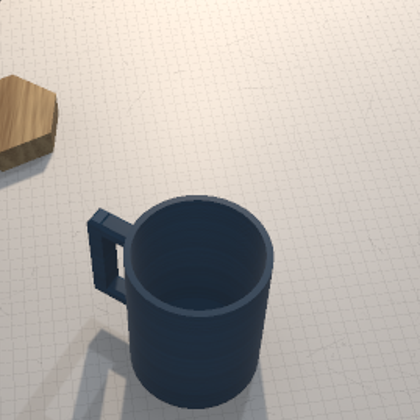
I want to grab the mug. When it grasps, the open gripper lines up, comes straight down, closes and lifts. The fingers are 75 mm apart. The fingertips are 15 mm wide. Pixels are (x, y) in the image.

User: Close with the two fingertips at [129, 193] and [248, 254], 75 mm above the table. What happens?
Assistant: A finger hits the mug on the way in.
